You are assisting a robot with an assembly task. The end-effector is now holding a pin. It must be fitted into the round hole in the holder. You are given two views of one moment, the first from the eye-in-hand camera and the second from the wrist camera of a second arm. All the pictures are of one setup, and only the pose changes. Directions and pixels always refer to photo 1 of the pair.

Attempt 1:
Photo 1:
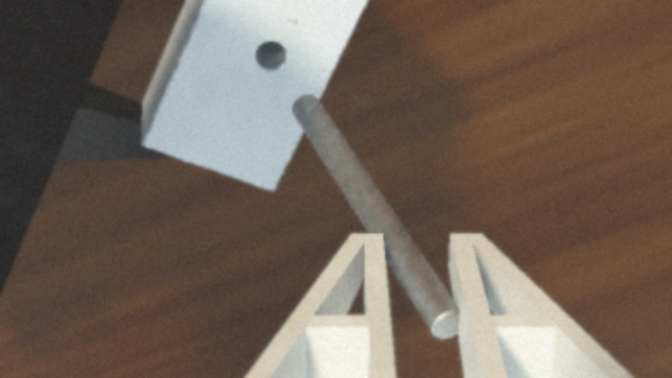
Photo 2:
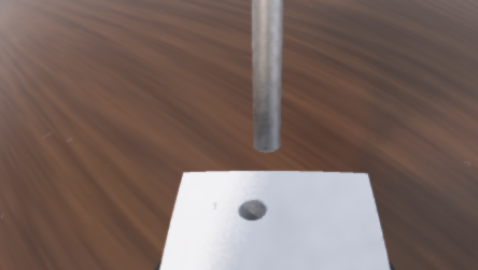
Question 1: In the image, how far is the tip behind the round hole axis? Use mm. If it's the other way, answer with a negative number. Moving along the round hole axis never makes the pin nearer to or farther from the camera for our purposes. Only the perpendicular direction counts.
5.2

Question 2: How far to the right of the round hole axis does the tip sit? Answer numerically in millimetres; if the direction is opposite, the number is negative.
3.2
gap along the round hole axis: 8.2 mm

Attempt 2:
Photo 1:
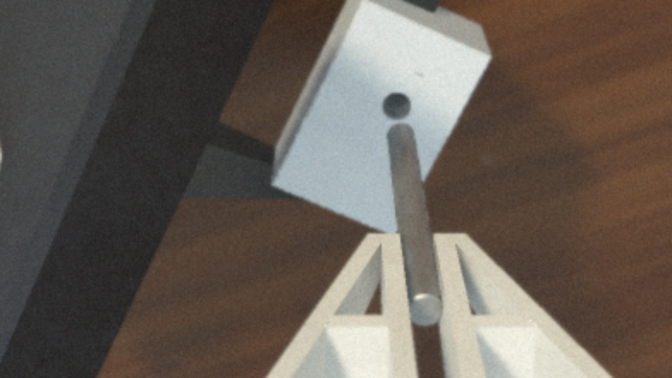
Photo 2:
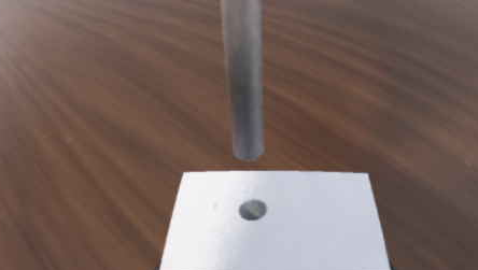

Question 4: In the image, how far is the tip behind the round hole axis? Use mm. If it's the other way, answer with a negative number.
0.0

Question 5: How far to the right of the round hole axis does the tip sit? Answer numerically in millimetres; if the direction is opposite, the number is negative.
0.1
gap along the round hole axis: 11.6 mm

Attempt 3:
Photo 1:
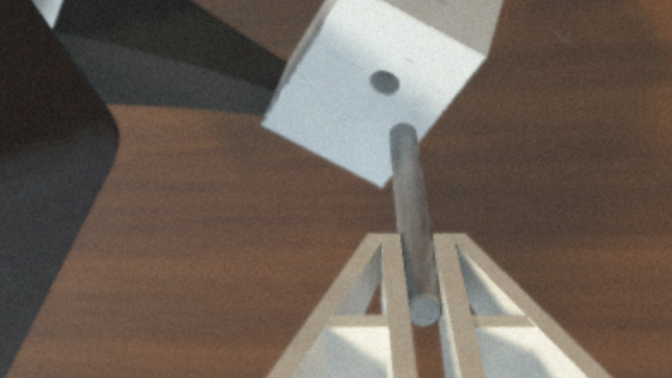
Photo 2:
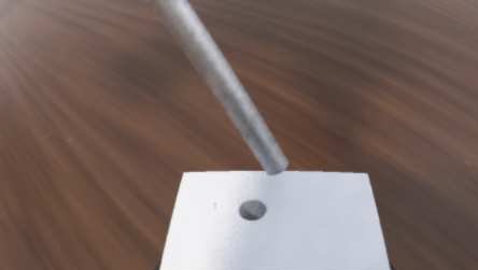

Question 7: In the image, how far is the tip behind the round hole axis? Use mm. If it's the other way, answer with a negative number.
5.4

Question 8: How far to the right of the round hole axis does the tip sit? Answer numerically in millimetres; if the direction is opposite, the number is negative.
5.0
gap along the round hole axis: 3.6 mm

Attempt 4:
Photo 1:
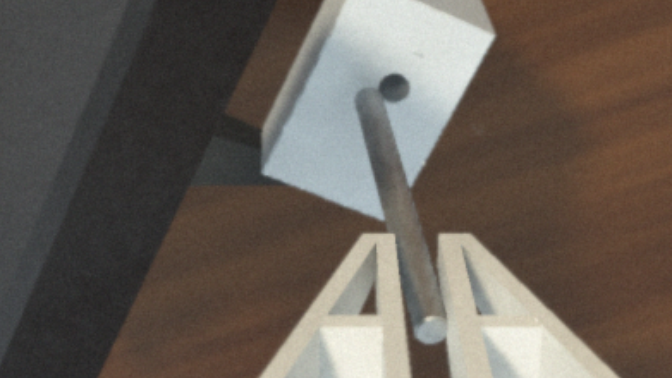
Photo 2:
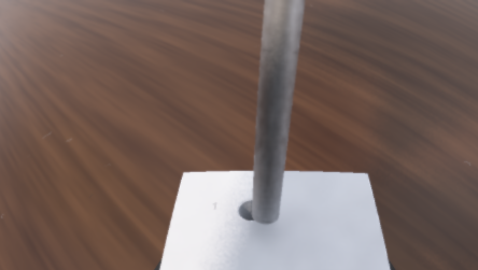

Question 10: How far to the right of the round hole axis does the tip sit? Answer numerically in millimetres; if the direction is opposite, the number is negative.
-4.0
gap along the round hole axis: 2.0 mm
